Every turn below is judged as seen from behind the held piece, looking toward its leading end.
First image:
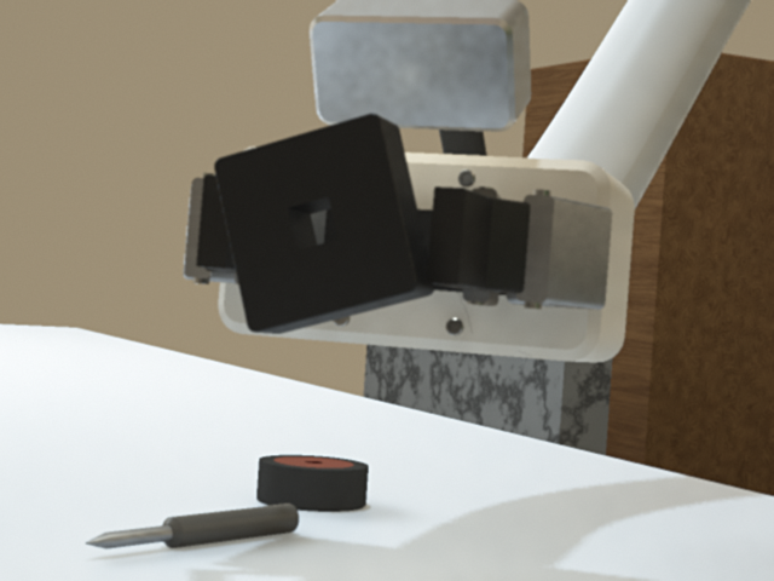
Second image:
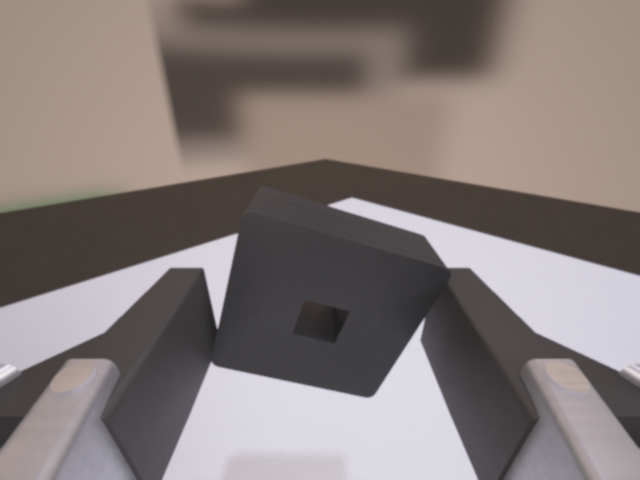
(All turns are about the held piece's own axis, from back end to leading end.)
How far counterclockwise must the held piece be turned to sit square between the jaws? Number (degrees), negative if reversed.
+17.9
